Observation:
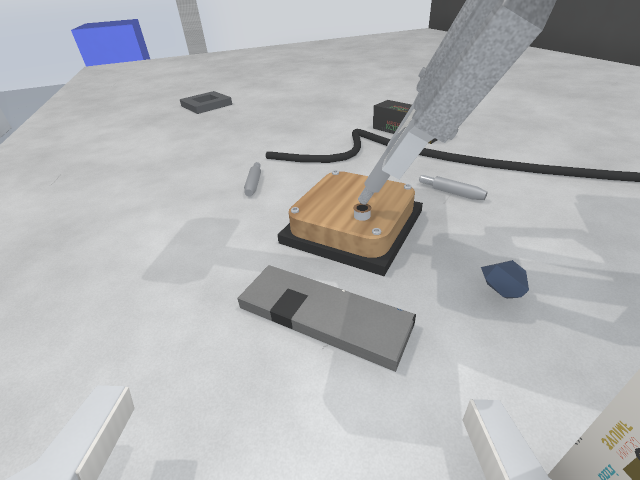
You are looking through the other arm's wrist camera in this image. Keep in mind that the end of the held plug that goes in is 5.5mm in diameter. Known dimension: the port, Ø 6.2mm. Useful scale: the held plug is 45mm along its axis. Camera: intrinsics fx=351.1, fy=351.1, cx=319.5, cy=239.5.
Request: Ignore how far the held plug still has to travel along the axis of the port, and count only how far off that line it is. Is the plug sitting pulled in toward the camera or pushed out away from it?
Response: Pushed out away from the camera, 4.5 mm.
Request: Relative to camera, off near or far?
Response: Far
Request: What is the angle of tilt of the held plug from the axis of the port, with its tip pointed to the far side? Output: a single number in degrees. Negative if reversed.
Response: 7
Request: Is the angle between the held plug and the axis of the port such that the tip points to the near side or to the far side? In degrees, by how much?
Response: 7° to the far side
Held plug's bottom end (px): (361, 201)
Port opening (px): (362, 207)
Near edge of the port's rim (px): (362, 211)
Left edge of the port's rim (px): (356, 207)
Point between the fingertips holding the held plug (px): (393, 160)
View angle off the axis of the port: 58°
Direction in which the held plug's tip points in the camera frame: [-0.39, 0.62, 0.68]
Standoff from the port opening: 1.0 mm
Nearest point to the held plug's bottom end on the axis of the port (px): (362, 206)
